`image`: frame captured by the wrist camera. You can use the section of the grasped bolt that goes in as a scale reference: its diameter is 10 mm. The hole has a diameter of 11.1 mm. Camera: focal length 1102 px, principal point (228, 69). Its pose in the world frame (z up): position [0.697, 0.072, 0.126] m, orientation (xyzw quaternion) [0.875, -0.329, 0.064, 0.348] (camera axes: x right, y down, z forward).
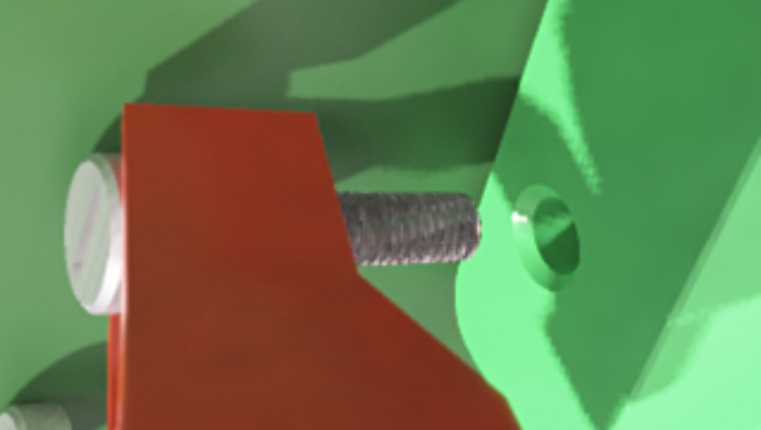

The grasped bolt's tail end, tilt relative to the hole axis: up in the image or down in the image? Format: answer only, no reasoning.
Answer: Up

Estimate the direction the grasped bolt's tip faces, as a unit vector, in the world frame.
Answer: [0.62, -0.79, 0.01]

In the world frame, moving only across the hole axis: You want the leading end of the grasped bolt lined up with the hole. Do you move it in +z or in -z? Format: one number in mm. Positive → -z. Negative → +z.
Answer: -4.5

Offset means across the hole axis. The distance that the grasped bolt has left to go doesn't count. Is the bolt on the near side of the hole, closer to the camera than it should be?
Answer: No

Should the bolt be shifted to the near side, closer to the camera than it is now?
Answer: Yes

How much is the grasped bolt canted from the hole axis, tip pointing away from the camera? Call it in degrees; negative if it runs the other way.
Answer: 7

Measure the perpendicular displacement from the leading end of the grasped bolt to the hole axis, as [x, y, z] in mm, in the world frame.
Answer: [-0.1, -0.2, 4.5]
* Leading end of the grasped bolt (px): (461, 226)
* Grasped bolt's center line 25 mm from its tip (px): (307, 229)
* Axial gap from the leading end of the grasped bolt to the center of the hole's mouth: 11.1 mm
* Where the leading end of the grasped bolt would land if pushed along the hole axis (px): (527, 215)
